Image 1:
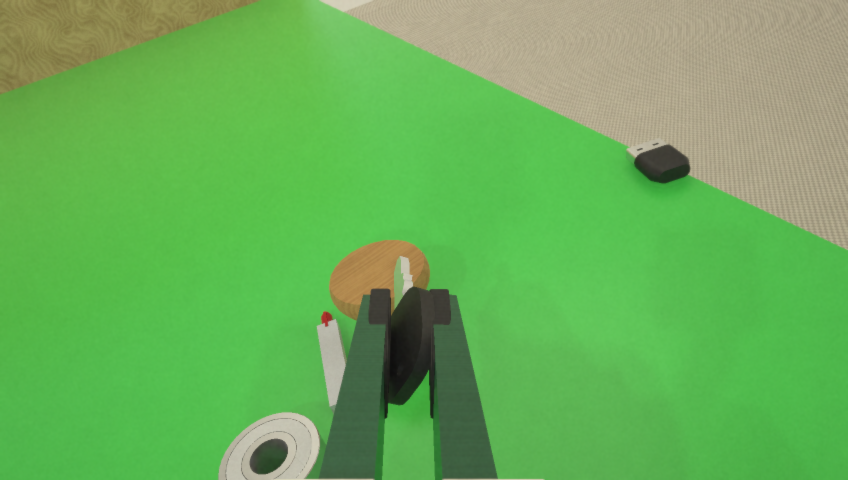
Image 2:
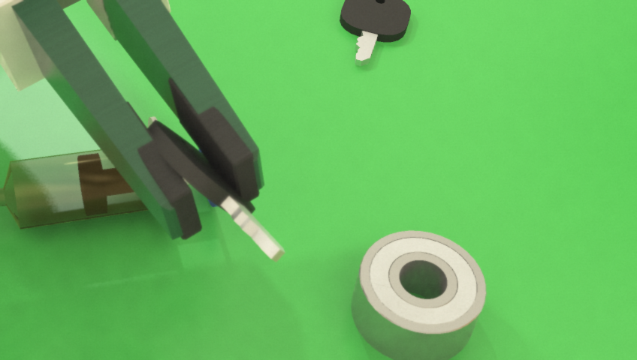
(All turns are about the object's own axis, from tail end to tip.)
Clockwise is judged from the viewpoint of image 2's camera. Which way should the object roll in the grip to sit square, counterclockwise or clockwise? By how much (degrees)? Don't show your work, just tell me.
23.6 degrees clockwise
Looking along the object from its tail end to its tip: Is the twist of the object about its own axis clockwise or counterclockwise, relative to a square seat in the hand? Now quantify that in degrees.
23.6 degrees clockwise
